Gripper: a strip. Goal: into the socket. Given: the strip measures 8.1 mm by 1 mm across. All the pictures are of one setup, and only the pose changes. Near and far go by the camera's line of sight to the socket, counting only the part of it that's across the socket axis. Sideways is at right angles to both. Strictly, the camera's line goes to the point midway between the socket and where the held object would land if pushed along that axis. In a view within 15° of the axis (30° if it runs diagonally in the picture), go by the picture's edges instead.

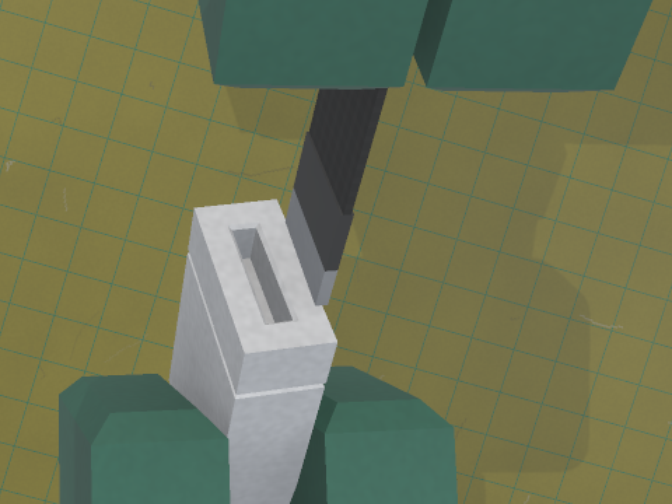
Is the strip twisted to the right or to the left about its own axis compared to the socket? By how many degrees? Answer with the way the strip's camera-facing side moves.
2° left
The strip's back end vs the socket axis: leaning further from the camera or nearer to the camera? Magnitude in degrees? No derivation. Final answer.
1° nearer
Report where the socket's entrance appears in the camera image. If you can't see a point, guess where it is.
[261, 271]
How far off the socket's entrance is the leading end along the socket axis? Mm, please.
1.2 mm

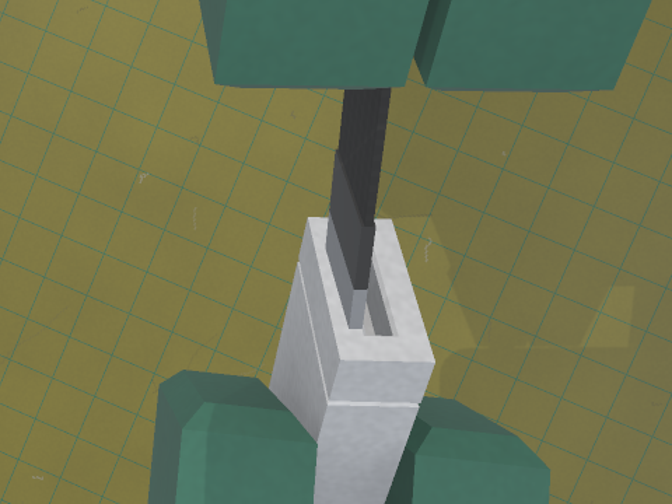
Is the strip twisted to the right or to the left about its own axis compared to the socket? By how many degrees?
1° right
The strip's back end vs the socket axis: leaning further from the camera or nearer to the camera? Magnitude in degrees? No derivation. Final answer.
1° further
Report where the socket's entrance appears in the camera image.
[367, 285]
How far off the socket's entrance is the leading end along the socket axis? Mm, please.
3.1 mm

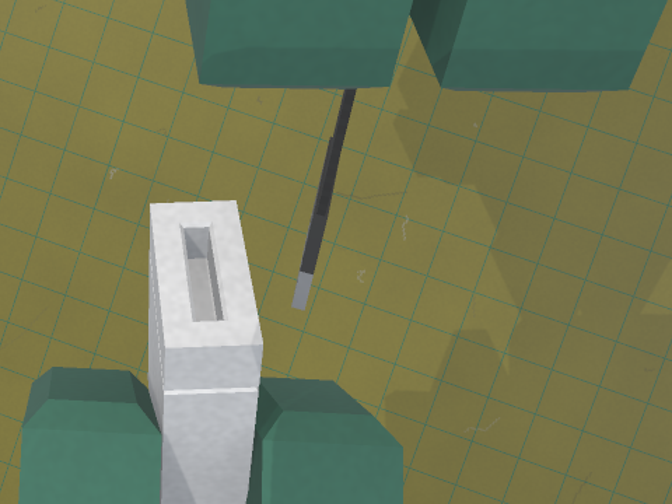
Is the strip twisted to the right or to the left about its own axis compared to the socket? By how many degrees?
20° left
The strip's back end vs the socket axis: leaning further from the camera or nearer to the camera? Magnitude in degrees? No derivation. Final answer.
0°
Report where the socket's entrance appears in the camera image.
[202, 269]
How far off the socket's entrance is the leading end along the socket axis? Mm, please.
0.2 mm

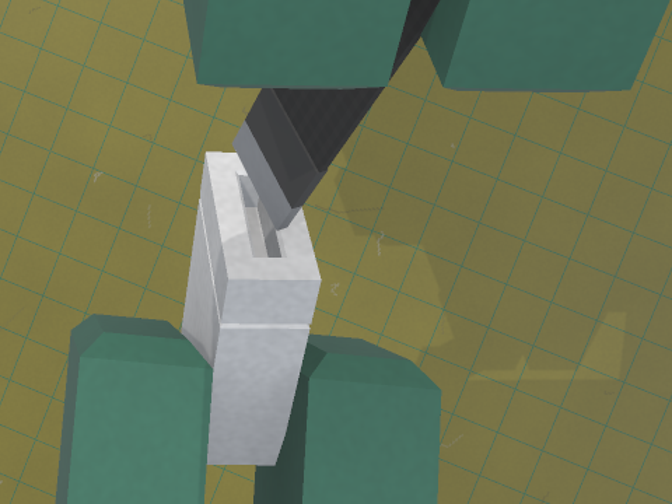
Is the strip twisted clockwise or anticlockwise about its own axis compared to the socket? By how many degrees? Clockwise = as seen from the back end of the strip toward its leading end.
22° anticlockwise
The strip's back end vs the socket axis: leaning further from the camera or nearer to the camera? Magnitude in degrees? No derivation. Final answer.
18° nearer
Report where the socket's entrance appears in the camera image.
[259, 212]
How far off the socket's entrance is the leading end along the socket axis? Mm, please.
1.6 mm

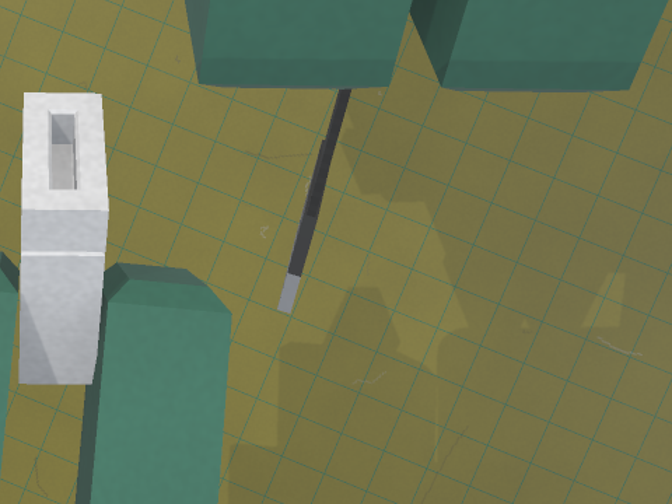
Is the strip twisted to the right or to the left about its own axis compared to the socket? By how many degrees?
20° left
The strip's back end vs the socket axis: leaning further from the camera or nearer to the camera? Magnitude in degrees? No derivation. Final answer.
1° further
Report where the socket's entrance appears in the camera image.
[63, 148]
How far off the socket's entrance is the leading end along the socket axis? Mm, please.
0.7 mm

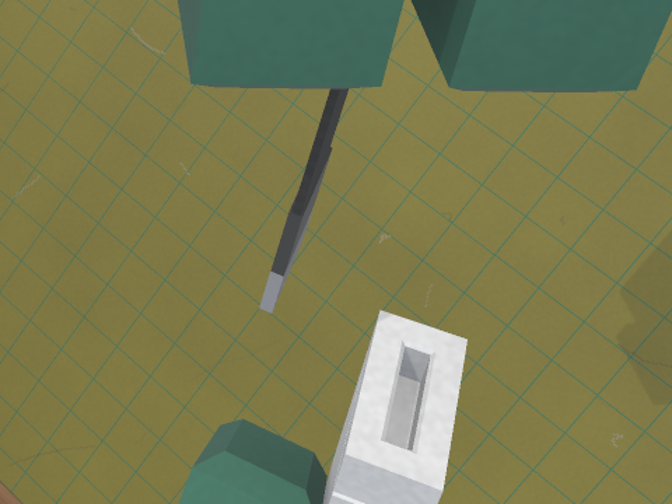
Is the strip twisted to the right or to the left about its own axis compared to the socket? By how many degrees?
3° left
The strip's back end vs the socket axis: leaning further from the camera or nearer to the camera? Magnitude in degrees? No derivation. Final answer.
3° further
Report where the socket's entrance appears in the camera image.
[409, 393]
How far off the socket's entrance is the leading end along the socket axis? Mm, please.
8.2 mm

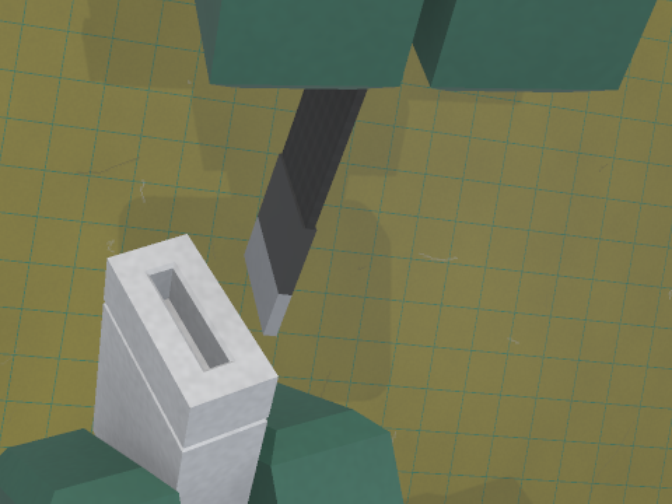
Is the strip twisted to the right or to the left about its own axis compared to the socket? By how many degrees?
21° left
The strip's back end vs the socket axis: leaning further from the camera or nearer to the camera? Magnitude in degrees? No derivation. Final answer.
9° further
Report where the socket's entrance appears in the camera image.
[188, 314]
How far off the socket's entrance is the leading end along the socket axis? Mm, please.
2.1 mm

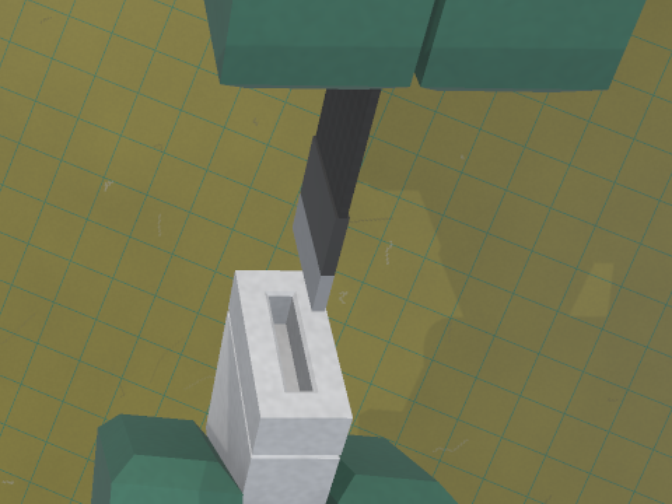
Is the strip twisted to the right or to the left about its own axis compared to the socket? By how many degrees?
0°
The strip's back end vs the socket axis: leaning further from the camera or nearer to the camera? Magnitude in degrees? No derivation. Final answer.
0°
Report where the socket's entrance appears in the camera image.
[290, 339]
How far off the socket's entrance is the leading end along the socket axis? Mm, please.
8.8 mm
